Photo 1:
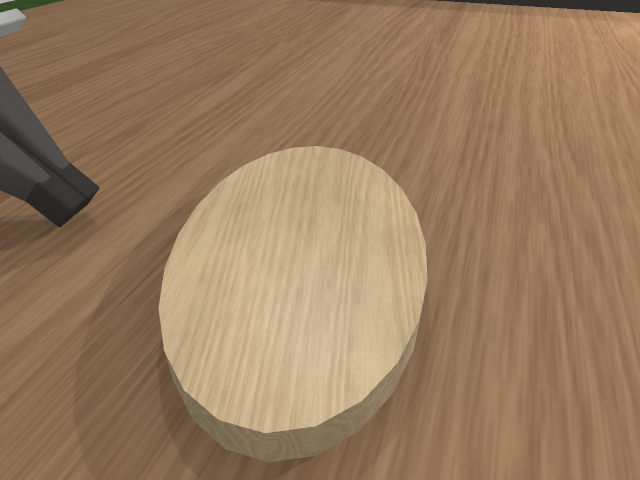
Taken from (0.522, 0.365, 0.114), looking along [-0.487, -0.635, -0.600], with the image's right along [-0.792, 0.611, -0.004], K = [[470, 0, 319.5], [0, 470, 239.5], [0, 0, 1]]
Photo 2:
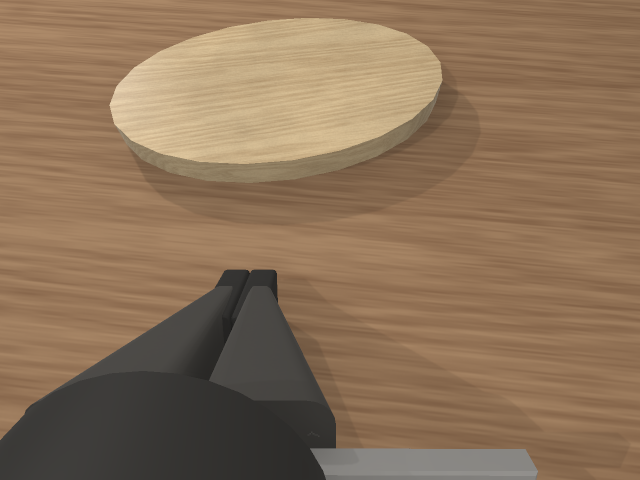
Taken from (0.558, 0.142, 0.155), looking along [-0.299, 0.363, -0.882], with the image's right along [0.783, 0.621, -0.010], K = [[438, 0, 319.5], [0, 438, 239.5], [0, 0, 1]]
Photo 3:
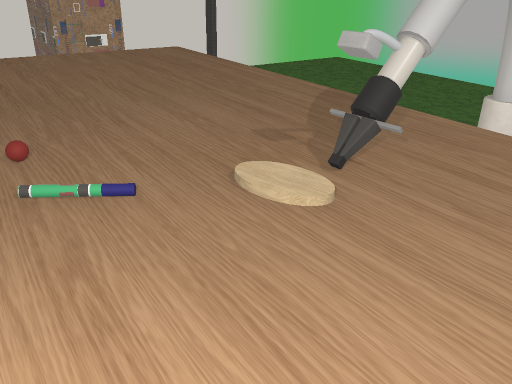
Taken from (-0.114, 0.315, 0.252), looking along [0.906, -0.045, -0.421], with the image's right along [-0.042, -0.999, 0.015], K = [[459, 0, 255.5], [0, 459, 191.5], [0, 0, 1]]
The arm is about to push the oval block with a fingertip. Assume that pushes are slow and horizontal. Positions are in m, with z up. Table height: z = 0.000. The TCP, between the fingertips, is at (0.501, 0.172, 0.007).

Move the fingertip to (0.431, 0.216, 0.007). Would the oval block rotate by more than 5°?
Yes.

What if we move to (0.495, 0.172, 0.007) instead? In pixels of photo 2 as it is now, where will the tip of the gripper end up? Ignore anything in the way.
(238, 279)
